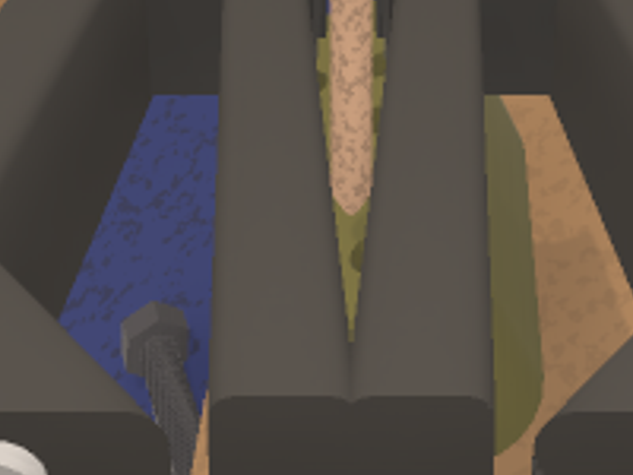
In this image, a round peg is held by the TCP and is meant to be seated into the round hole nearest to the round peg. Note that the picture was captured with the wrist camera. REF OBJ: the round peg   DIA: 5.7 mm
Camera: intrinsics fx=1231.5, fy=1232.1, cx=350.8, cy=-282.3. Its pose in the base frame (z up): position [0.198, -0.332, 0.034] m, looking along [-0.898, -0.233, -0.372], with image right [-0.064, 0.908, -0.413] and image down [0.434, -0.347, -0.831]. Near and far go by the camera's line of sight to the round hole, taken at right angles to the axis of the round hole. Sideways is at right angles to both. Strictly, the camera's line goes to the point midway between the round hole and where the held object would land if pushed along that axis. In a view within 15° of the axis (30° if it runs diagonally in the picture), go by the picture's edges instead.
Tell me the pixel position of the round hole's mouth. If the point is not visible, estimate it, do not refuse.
(369, 253)

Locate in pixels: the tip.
(351, 210)

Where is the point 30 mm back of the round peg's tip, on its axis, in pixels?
(351, 20)

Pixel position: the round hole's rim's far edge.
(361, 240)

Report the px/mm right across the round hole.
7.4

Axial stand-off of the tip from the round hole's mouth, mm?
5.0 mm

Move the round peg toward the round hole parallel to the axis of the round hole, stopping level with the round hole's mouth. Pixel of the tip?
(365, 234)

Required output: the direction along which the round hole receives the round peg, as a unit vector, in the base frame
[0.00, 0.00, -1.00]

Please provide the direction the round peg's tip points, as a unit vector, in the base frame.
[0.15, -0.40, -0.90]

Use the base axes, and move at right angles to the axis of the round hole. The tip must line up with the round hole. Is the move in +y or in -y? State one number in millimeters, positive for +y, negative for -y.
0.7

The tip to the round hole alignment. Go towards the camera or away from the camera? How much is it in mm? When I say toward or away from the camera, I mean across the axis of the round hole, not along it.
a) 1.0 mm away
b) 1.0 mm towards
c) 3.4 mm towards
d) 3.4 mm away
c

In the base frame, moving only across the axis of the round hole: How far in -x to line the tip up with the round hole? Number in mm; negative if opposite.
-3.5

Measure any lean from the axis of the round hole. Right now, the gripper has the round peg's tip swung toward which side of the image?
Left
